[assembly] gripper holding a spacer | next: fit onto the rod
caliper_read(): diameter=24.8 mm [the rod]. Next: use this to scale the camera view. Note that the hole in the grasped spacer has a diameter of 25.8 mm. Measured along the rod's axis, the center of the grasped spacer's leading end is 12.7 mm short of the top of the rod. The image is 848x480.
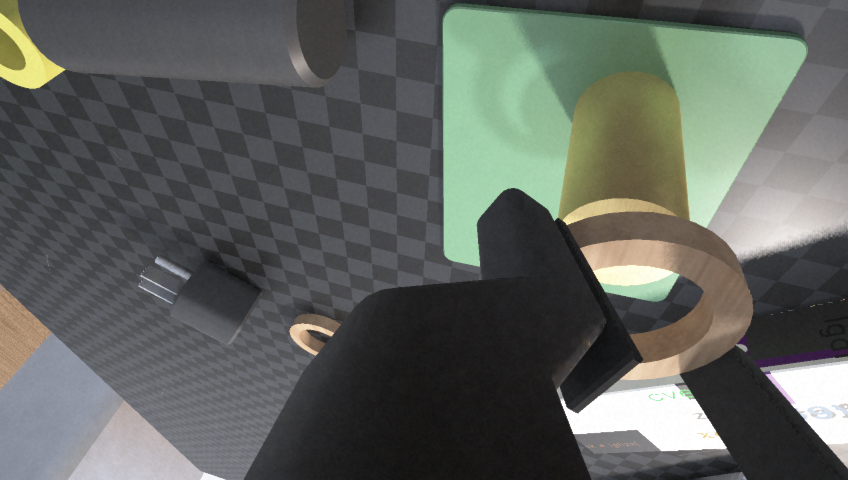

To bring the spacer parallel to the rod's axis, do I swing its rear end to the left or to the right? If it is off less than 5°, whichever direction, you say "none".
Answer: Left

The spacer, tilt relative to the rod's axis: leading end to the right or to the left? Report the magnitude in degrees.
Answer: Left, 6.2°

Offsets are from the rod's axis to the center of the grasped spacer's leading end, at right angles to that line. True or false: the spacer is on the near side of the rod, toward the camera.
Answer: True

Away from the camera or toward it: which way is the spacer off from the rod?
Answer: toward

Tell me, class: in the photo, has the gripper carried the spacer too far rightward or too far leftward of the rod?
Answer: It has carried it too far rightward.

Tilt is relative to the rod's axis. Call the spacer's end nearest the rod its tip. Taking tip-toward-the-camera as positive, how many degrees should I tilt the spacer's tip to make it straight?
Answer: 3.6 degrees

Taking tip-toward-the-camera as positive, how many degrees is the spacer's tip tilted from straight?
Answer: -3.6 degrees

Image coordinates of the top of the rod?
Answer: [619, 245]

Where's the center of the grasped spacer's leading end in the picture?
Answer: [621, 289]

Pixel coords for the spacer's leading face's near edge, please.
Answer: [624, 210]

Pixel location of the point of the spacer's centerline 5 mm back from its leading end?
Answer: [624, 312]

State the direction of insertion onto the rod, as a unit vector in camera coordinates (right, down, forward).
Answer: [0.28, -0.73, 0.63]

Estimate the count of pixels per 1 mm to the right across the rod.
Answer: 5.5

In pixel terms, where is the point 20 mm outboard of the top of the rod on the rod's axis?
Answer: [616, 331]

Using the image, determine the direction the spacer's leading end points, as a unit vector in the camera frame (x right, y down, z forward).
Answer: [0.19, -0.68, 0.71]

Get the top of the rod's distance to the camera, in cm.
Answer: 10.4 cm

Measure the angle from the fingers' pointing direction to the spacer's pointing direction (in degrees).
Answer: 19.1°

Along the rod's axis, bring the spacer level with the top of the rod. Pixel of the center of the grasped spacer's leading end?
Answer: [623, 237]
